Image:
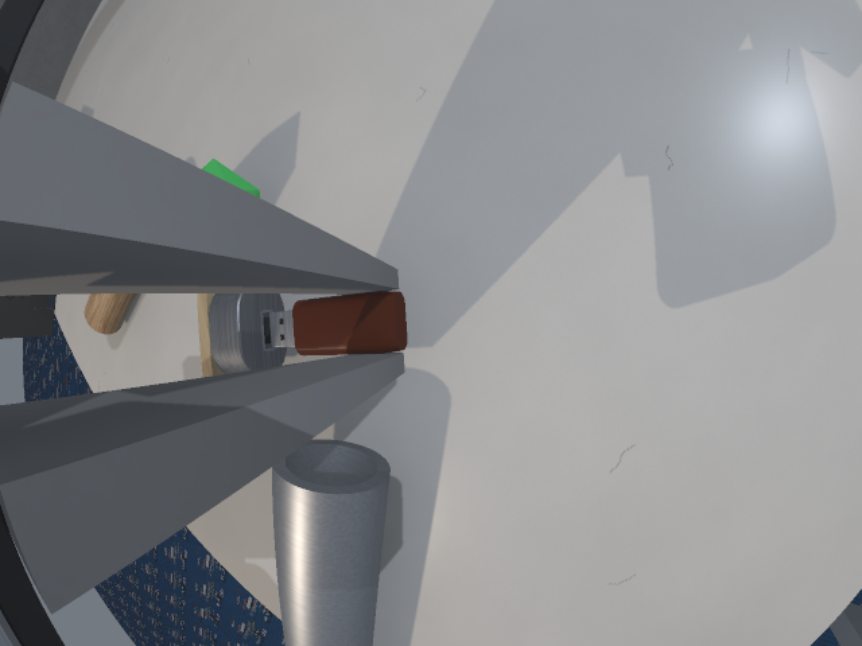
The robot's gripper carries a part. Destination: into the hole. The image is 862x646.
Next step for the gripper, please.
It's lined up and straight, so slide it straight in.

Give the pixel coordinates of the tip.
(274, 329)

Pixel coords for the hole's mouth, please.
(268, 330)

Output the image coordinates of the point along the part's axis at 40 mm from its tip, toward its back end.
(373, 322)

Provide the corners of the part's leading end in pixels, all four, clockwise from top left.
(268, 312), (277, 312), (280, 346), (271, 347)

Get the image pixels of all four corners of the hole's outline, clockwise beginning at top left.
(262, 312), (272, 312), (274, 347), (265, 348)

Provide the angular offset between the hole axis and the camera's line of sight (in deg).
45 degrees

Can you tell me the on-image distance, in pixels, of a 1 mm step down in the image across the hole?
2.9

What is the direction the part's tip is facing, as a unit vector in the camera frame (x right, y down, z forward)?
[-0.93, 0.06, 0.36]

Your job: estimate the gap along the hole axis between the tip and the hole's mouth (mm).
2.9 mm

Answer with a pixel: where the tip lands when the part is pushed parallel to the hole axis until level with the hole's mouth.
(268, 330)
